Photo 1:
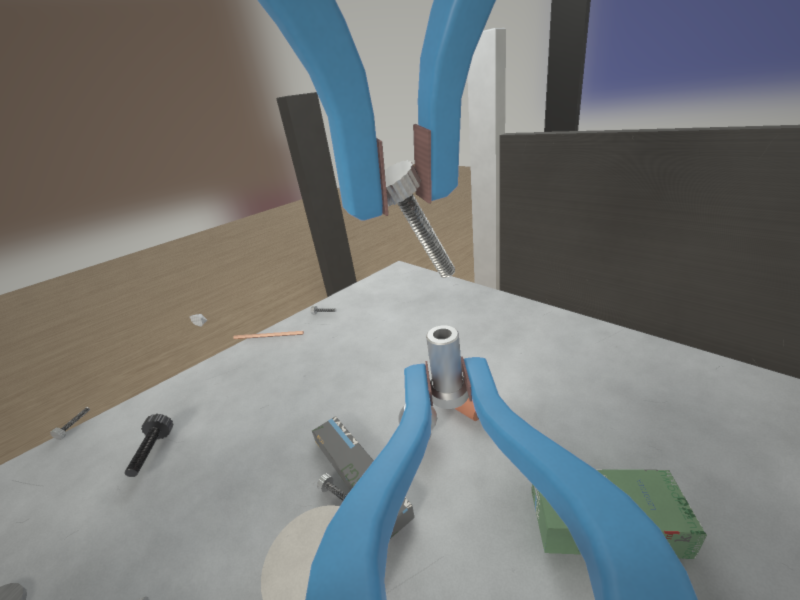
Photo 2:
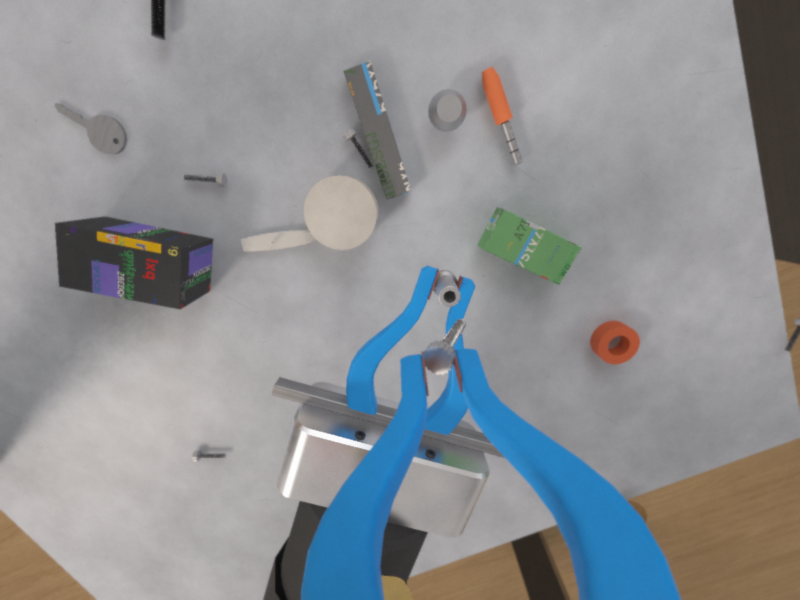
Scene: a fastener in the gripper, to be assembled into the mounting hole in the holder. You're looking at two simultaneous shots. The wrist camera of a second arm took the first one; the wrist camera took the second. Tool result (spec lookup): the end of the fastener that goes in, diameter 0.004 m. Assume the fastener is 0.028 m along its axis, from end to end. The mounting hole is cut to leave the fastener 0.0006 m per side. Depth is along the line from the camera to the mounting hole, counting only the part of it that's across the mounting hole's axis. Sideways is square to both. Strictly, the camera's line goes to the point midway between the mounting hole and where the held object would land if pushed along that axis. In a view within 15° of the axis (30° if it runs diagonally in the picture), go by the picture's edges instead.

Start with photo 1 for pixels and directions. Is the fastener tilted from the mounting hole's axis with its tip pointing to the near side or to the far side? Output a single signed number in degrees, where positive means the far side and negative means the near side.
13

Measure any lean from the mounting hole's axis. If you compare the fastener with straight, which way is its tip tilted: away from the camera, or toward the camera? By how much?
Away from the camera, 13 degrees

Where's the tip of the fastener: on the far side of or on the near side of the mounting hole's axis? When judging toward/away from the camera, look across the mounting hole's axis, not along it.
Near side

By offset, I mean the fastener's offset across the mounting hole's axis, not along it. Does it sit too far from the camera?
No.

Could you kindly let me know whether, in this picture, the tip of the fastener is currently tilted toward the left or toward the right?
The tip is tilted toward the right.

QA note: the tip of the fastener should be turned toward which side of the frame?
Left

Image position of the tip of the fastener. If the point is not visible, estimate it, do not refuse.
(448, 272)

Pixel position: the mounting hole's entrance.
(442, 333)

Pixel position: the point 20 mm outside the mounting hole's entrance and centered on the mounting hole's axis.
(435, 268)

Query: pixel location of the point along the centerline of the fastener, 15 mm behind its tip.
(420, 225)

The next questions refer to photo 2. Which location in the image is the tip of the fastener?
(461, 323)

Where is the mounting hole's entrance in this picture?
(449, 296)

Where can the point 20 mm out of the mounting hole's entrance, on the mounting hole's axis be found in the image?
(456, 313)

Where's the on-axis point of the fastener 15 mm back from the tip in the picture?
(449, 341)

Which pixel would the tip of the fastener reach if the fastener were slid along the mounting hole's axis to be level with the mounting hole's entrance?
(453, 305)

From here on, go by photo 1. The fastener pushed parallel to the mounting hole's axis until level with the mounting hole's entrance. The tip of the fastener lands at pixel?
(454, 339)

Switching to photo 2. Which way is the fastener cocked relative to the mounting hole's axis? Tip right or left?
Right
